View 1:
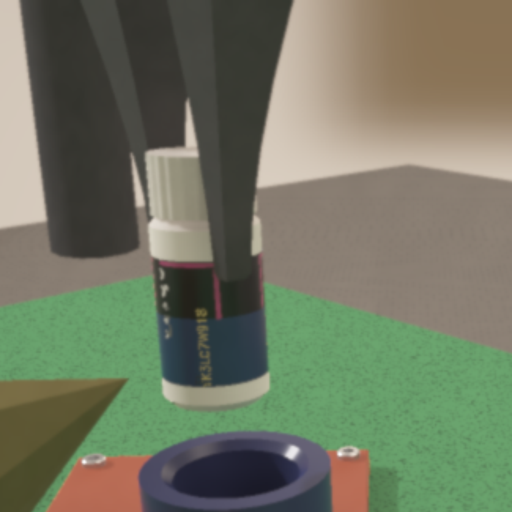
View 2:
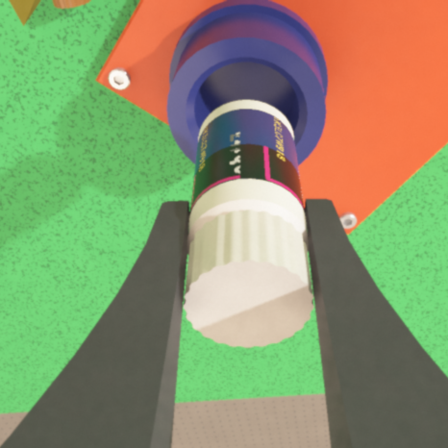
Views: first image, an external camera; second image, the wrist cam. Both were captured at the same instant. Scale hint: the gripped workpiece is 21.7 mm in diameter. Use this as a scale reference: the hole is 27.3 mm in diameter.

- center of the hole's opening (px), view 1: (236, 466)
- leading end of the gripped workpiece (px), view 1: (217, 398)
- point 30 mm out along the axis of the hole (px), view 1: (226, 335)
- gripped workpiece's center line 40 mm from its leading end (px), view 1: (204, 208)
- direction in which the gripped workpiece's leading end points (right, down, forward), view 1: [0.00, 0.95, 0.30]
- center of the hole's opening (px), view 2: (246, 116)
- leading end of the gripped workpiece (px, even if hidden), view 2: (246, 139)
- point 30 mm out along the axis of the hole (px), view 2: (242, 182)
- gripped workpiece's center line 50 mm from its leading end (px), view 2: (248, 302)
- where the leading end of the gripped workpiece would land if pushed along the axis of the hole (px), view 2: (248, 106)
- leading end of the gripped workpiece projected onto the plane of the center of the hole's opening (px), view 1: (223, 469)
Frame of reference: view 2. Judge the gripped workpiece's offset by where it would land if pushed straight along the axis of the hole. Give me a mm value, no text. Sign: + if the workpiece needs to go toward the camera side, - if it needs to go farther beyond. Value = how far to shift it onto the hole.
-2.8
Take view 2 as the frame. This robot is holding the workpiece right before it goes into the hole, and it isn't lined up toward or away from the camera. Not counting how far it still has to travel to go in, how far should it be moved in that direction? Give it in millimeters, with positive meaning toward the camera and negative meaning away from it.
-2.8 mm
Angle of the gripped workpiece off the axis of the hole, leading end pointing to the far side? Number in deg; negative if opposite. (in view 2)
-1
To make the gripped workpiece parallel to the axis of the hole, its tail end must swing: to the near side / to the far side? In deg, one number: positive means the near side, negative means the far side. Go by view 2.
+1
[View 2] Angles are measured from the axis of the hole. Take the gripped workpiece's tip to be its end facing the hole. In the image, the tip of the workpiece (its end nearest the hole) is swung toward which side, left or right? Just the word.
left
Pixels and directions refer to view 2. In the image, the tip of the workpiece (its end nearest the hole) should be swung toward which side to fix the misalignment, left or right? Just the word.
right
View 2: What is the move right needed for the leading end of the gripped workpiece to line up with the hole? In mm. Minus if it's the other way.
-0.3
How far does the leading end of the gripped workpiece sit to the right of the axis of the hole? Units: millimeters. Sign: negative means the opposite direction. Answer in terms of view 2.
+0.3
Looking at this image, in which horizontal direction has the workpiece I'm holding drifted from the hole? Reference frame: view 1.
To the left.
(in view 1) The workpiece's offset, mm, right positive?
-2.7 mm
